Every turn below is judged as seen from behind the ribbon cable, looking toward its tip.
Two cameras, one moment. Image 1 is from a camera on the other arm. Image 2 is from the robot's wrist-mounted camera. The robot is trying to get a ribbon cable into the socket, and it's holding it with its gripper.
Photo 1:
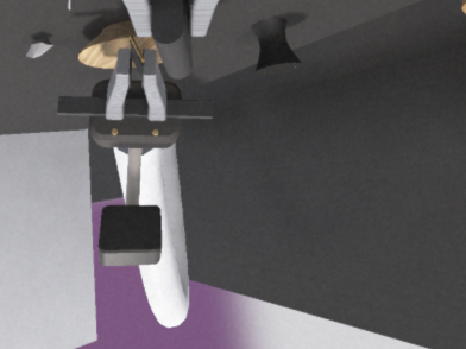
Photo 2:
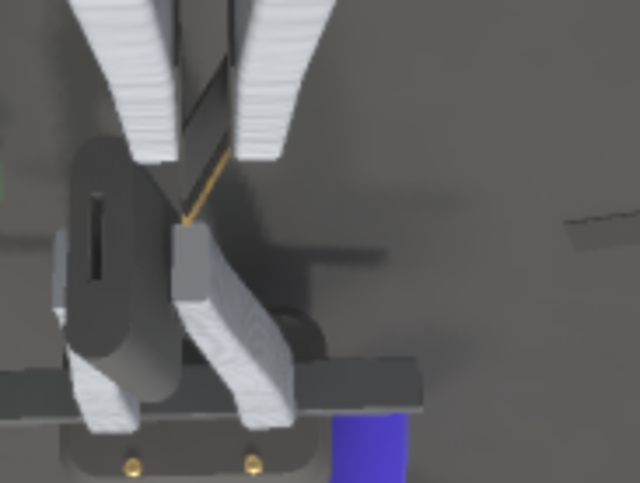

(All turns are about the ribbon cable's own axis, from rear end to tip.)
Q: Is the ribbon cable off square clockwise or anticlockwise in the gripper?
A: Clockwise
